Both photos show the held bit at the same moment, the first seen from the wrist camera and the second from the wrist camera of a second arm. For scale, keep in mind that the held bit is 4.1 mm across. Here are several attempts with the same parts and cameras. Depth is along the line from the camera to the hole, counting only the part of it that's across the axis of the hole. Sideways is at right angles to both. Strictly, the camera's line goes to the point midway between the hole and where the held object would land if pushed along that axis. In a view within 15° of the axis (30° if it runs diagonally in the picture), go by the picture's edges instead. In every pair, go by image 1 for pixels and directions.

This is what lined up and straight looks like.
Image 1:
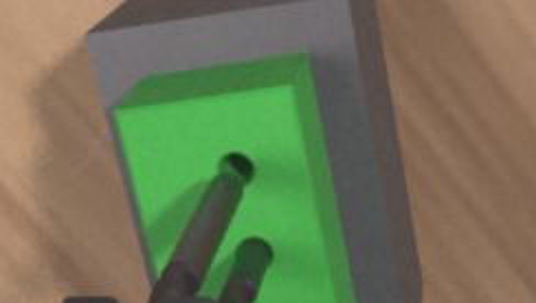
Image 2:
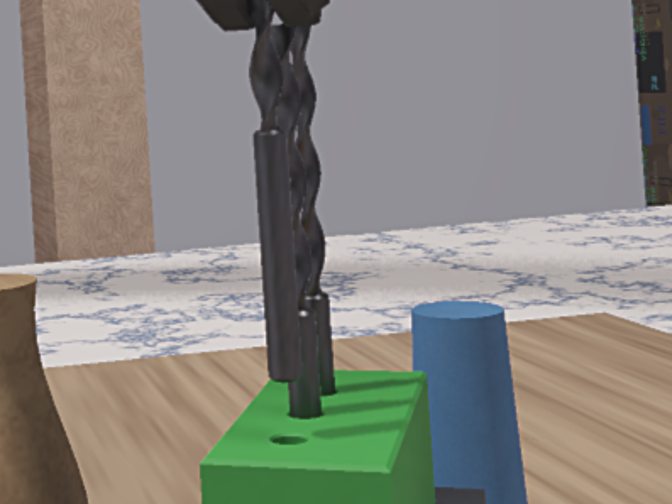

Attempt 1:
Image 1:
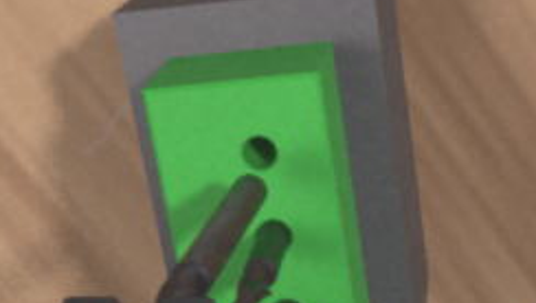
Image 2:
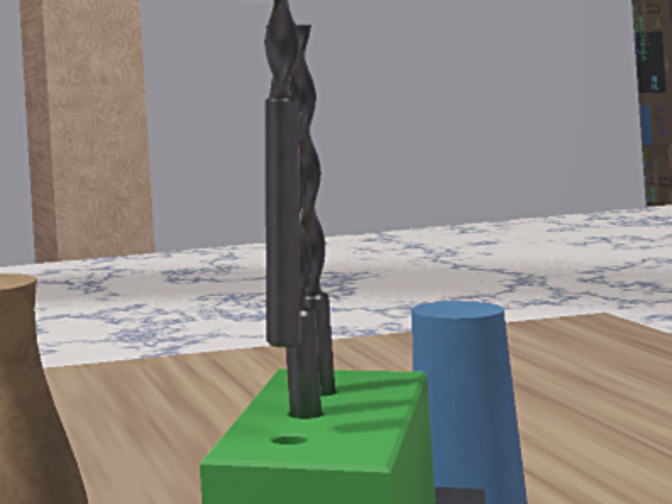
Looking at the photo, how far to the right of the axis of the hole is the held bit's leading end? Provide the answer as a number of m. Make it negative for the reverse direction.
0.0009

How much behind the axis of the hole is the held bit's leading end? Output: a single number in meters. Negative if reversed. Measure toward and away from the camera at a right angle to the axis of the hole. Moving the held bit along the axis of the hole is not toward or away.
0.0008
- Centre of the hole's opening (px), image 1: (259, 153)

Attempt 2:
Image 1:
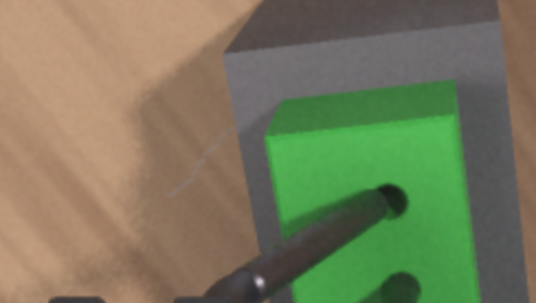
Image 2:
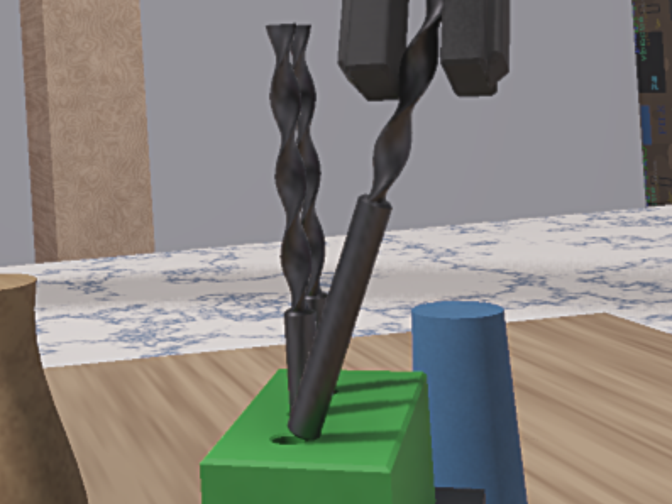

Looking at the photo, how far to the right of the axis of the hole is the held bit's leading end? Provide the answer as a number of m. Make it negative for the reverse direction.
-0.0017
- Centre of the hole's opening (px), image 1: (388, 203)

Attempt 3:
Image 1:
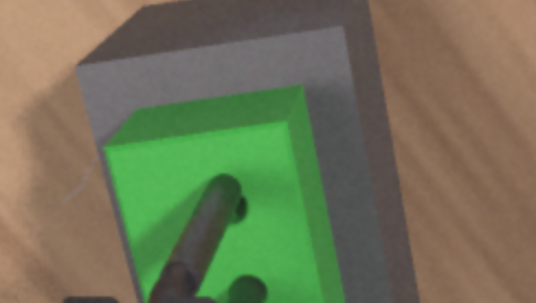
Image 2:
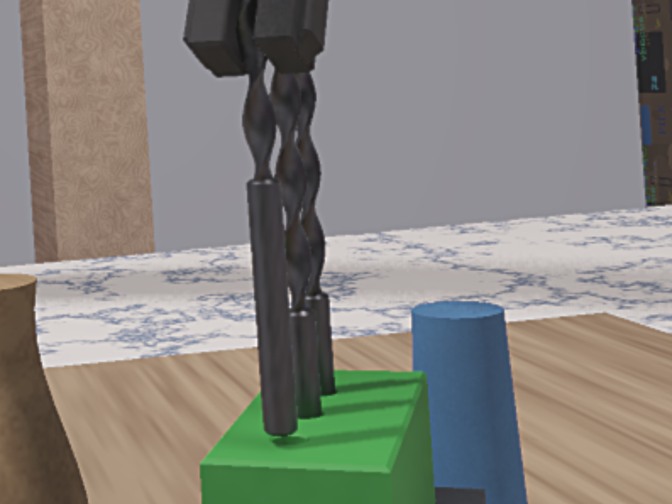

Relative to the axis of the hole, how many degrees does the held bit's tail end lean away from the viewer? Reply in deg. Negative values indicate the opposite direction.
-0.3

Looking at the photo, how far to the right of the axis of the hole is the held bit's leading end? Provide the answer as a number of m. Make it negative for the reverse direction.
-0.0014

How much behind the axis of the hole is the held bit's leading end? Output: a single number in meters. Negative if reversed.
-0.0024
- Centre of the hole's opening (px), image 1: (229, 208)

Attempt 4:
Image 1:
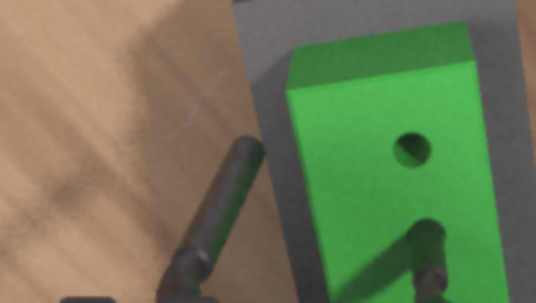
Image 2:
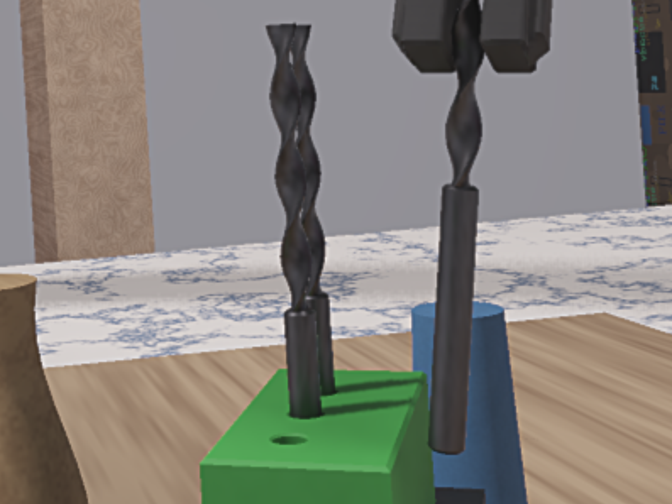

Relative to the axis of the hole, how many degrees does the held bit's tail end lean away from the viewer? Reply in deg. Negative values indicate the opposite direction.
2.9

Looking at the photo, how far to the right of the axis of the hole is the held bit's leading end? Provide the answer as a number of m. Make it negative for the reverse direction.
-0.0188
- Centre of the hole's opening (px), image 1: (411, 151)

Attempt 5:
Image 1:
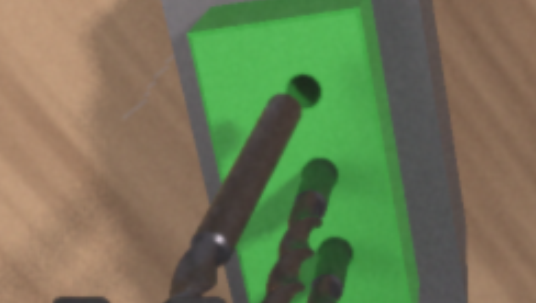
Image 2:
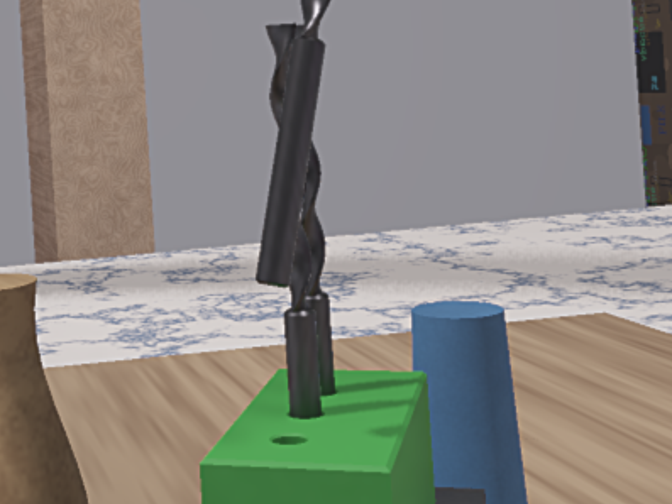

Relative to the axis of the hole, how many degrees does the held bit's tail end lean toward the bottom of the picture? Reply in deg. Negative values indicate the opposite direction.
12.8

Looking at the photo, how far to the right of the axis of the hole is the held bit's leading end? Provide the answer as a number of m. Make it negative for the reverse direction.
0.0000

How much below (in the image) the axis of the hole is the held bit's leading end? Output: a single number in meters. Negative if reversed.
-0.0027
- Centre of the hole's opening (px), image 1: (303, 92)
